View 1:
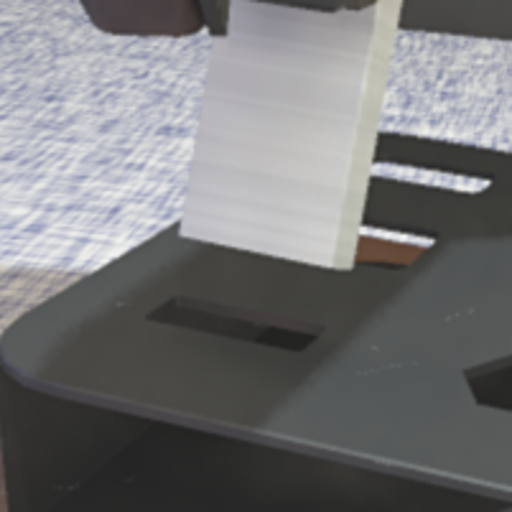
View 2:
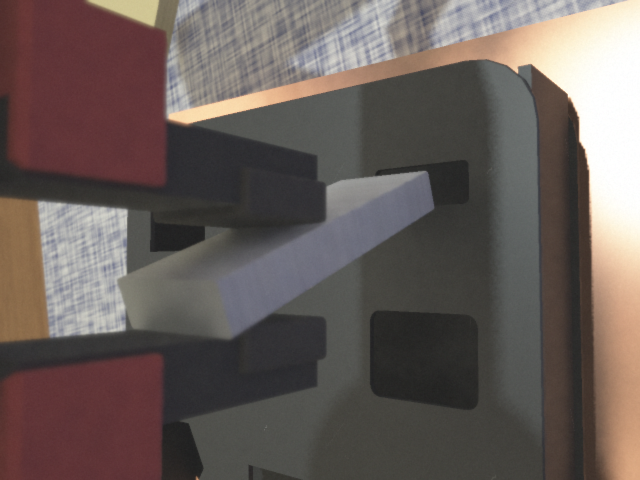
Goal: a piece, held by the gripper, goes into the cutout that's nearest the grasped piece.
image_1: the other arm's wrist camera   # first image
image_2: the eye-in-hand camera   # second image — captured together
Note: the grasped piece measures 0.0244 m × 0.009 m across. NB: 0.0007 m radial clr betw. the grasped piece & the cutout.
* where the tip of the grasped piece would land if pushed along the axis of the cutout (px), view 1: (265, 319)
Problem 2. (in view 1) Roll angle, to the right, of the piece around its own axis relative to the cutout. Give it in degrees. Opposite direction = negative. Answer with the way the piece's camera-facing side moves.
0.0
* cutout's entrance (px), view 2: (419, 185)
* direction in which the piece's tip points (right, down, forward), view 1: [-0.20, 0.97, 0.12]
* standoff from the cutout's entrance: 10.9 mm
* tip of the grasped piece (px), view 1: (265, 252)
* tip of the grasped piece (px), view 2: (384, 194)
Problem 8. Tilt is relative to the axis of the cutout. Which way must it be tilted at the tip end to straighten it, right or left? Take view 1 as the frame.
right
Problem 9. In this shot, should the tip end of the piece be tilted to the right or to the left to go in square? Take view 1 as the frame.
It should be tilted to the right.
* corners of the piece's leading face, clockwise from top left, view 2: (338, 180), (427, 170), (434, 209), (346, 215)
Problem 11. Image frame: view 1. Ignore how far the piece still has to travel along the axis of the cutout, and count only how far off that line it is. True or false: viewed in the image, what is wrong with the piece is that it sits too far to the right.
True
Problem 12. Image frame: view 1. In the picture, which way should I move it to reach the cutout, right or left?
left
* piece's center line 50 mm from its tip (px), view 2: (238, 271)
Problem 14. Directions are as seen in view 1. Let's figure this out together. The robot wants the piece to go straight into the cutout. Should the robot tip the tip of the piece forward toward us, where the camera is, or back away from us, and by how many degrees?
Back away from us, 18.6 degrees.
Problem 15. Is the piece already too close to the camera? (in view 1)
No
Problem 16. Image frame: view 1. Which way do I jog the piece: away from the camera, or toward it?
toward
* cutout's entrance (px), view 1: (236, 322)
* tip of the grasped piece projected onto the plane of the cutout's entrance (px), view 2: (407, 198)
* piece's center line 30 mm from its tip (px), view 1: (302, 47)
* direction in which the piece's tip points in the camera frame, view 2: [0.58, -0.32, 0.75]
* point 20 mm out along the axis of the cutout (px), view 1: (235, 194)
